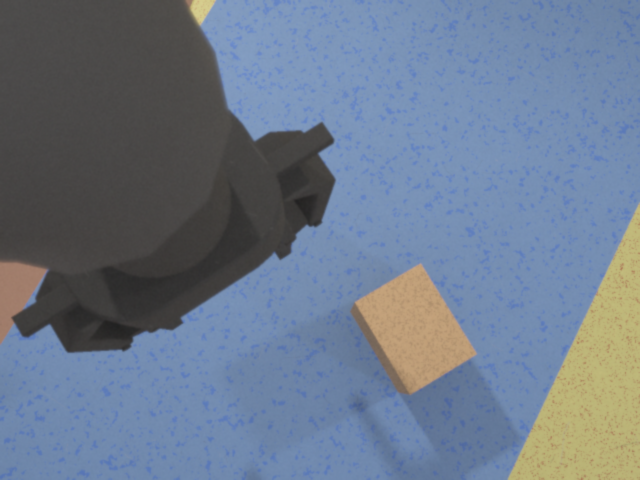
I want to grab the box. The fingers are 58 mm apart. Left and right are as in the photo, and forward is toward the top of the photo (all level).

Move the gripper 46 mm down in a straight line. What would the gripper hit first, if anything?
Nothing
